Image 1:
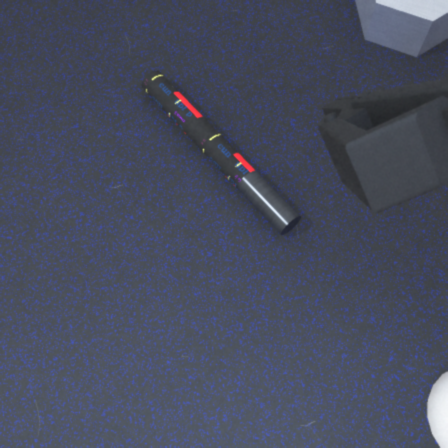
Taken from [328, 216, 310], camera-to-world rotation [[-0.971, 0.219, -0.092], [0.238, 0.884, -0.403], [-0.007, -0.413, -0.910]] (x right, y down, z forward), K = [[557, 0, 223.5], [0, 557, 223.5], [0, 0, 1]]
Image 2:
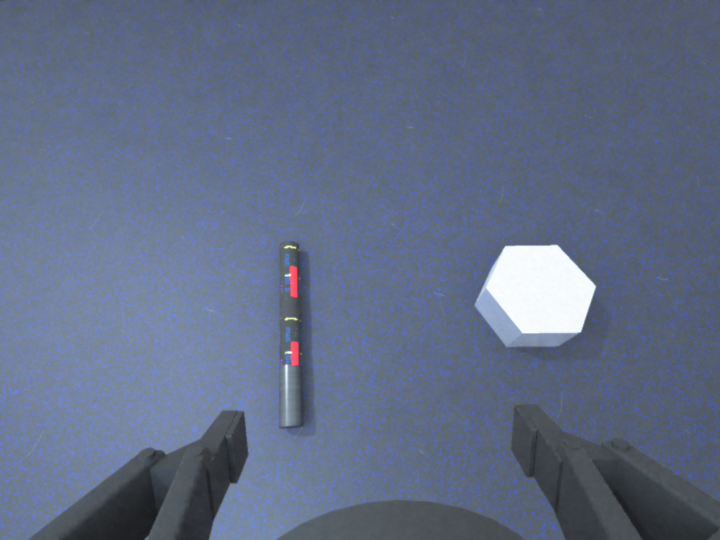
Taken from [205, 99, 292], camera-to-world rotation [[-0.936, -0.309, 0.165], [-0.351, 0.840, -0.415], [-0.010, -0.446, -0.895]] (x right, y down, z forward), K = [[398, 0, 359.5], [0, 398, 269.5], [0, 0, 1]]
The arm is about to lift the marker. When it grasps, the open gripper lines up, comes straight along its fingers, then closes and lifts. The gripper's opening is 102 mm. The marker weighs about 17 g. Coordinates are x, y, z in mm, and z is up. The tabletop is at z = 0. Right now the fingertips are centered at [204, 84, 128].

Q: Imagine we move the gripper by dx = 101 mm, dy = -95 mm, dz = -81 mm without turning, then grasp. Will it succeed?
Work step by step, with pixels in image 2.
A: Open fingertips: [213, 252] and [357, 249]
Their height above the table: 47 mm
Way in: clear.
Between the pads: nothing. They close 32 mm short of it.
Answer: No.

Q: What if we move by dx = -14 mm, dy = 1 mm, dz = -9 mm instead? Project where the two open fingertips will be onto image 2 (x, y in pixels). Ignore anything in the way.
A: [282, 449] and [538, 444]

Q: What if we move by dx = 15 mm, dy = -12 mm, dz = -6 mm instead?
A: [232, 390] and [476, 384]

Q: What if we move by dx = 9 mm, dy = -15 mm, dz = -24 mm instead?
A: [257, 397] and [480, 392]

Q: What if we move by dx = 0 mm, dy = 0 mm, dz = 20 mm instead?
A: [231, 428] and [531, 421]

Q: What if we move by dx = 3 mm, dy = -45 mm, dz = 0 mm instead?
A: [288, 325] and [524, 320]

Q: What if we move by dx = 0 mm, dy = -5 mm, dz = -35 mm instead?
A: [271, 428] and [489, 423]

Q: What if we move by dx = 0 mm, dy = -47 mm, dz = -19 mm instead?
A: [303, 335] and [518, 331]

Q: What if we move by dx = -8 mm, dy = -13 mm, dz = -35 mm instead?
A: [294, 416] and [509, 411]
